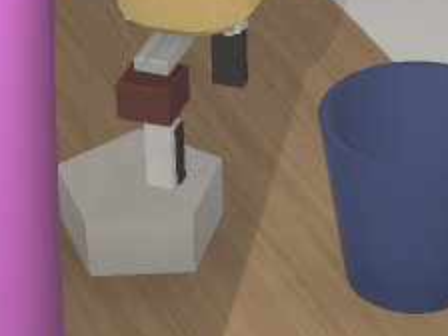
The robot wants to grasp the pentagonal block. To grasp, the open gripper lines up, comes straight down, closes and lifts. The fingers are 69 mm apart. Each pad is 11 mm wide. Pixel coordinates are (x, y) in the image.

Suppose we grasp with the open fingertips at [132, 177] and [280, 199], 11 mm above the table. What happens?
A finger hits the pentagonal block on the way in.
